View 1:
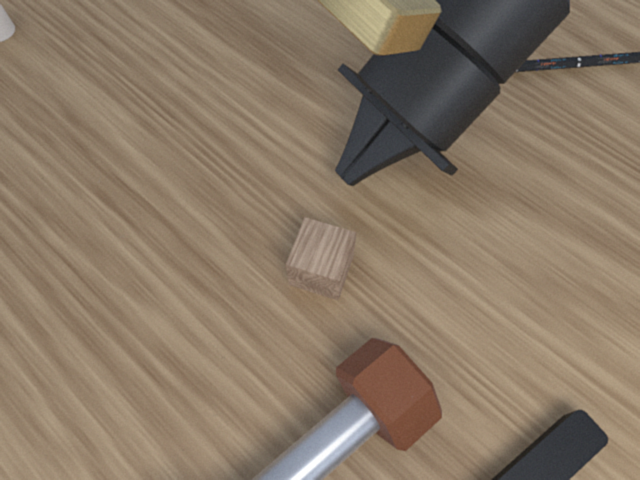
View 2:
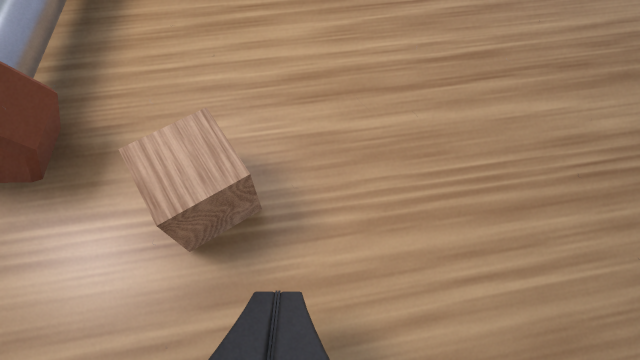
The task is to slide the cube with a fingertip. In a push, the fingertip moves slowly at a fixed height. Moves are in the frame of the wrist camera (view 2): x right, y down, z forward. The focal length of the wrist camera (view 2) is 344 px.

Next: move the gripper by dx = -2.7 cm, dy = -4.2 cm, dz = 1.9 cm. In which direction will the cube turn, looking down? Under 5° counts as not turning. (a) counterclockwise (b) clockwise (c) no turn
a

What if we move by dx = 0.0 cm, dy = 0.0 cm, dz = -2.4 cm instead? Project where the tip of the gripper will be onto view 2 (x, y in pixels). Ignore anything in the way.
(267, 331)

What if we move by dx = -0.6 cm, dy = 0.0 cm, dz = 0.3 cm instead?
(261, 296)

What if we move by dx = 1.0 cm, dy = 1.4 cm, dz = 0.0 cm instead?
(310, 341)

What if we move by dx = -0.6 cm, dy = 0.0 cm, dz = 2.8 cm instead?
(271, 275)

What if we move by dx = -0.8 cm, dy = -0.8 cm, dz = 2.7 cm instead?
(266, 256)

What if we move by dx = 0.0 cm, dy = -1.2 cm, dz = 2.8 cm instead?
(286, 246)
